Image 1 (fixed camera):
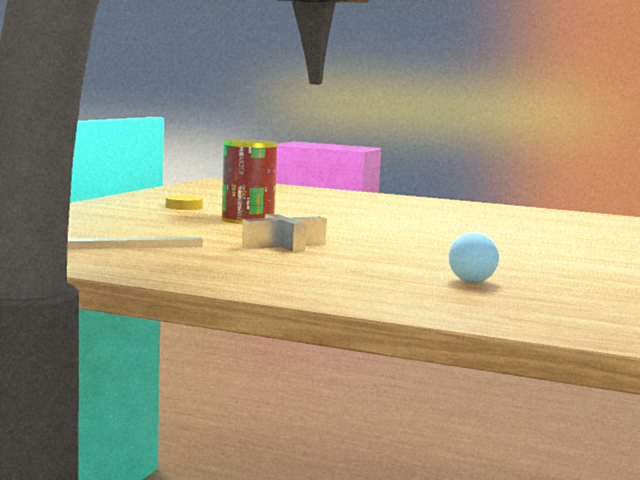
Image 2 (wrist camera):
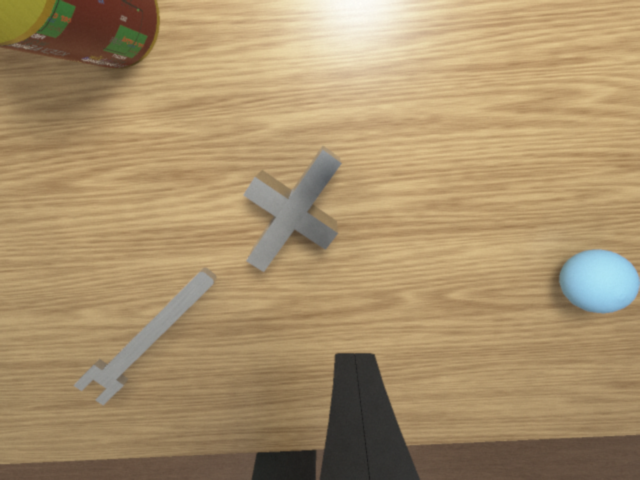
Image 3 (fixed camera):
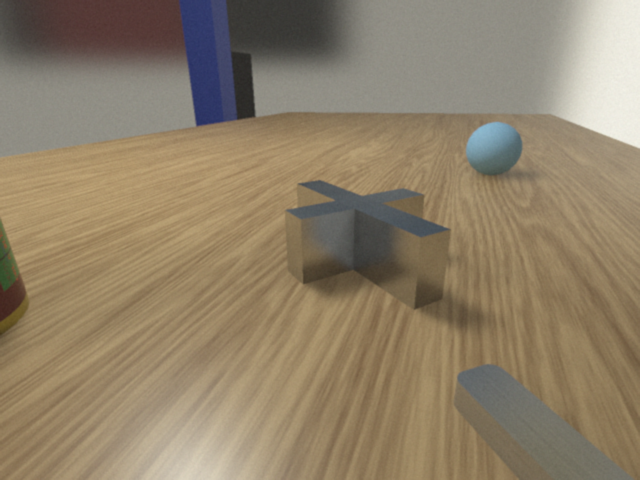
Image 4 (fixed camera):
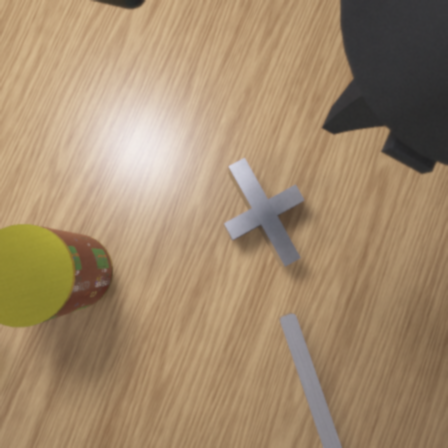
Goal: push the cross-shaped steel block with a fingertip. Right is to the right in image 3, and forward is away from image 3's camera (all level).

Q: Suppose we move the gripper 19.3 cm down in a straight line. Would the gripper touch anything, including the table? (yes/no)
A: yes
